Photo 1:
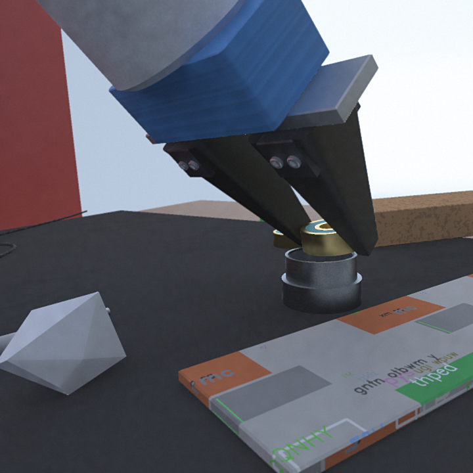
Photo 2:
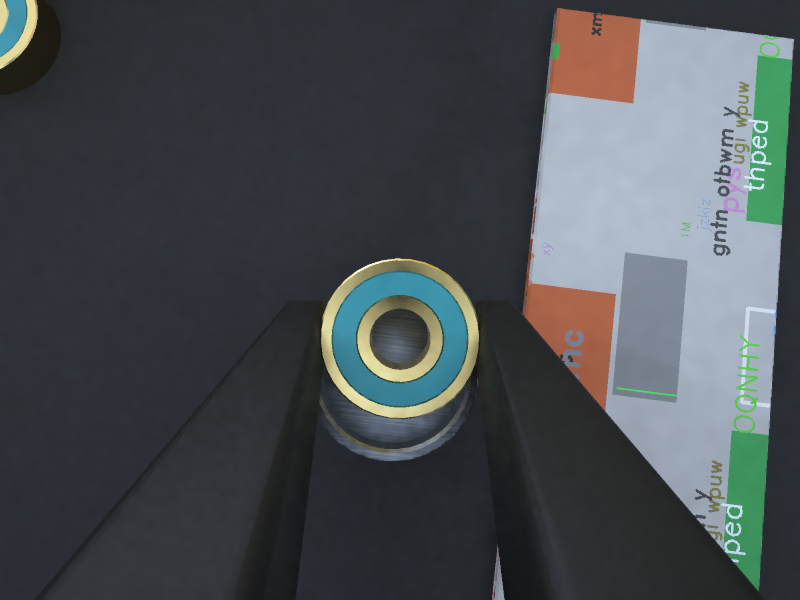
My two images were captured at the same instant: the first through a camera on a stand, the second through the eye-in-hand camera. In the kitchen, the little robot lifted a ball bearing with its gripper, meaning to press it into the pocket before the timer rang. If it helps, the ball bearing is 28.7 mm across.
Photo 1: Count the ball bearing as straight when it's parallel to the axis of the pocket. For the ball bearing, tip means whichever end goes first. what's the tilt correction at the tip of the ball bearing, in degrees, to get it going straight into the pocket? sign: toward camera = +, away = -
+5°
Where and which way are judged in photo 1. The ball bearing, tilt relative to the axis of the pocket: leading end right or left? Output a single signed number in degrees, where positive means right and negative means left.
5
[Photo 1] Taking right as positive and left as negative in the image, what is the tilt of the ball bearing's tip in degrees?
5°
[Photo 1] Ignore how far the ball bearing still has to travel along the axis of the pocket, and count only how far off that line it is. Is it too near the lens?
No
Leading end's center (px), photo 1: [332, 246]
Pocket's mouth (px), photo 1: [320, 253]
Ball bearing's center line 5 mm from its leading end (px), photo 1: [331, 236]
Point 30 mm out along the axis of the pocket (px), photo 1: [319, 190]
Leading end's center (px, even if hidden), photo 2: [400, 334]
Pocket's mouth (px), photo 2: [392, 373]
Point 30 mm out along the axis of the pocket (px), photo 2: [394, 376]
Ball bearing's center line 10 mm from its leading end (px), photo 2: [400, 339]
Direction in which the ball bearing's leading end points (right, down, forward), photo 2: [0.00, -0.02, 1.00]
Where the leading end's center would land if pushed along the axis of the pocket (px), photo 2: [399, 335]
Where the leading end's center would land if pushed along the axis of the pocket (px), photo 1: [333, 251]
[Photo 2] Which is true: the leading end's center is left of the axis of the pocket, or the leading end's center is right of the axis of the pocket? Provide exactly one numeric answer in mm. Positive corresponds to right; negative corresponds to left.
1.3
